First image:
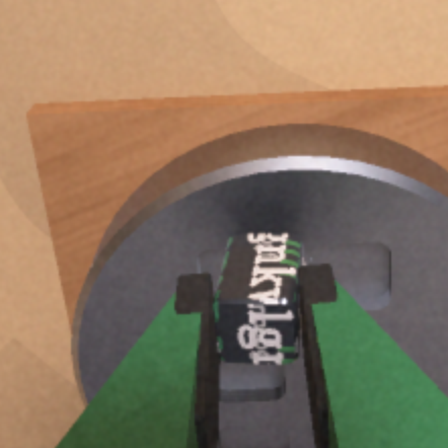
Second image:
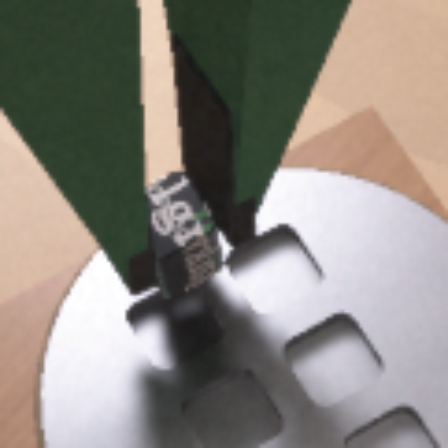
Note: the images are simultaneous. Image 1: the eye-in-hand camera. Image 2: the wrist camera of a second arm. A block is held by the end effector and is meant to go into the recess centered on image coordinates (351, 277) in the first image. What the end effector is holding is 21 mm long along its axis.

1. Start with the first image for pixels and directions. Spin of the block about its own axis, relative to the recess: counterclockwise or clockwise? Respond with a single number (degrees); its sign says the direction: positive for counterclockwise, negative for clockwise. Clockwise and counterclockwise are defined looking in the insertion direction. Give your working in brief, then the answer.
Across its leading end, its midline runs from (233, 264) to (302, 263)
Matched to the recess, that would run from (233, 264) to (302, 263)
So it's rolled about 0°
Answer: 0

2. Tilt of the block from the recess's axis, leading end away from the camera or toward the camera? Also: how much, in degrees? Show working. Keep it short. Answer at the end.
If it were straight, the block would be seen about 31° from end-on
It's seen about 36° from end-on
Its tail end leans 36 - 31 = 5° away from the camera, so its leading end points toward the camera
Answer: 5° toward

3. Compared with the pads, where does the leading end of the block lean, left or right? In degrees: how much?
8° right

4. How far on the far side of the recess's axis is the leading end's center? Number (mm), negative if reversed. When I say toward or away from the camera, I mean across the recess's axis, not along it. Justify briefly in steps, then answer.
The first image: leading end at (267, 263), recess at (351, 277)
The second image: leading end at (179, 256), recess at (274, 268)
Let g be the gap along the axis, d the offset away from the first image's camera, and s the offset to the right in the first image
s ≈ -16.5 mm
In the first image it looks -4.2 mm out along the axis: 0.54 g + 0.84 d + 0.07 s = -4.2
In the second image it looks 3.3 mm out along the axis: 0.44 g - 0.8 d + 0.4 s = 3.3
Solving: g = 7.3 mm, d = -8.3 mm
Answer: -8.3

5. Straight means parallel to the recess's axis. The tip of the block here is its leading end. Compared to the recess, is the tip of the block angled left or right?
Right.

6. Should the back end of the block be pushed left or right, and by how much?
Right, 4°
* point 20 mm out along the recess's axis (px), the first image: (357, 336)
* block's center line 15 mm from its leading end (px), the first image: (259, 313)
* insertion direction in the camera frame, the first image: [-0.02, -0.46, 0.89]
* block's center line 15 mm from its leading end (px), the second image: (170, 227)
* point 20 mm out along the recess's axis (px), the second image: (271, 221)
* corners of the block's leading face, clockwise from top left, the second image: (134, 246), (192, 213), (225, 266), (167, 300)
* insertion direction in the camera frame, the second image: [0.01, 0.34, 0.94]
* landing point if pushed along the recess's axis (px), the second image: (183, 273)
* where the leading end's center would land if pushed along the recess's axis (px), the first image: (268, 244)
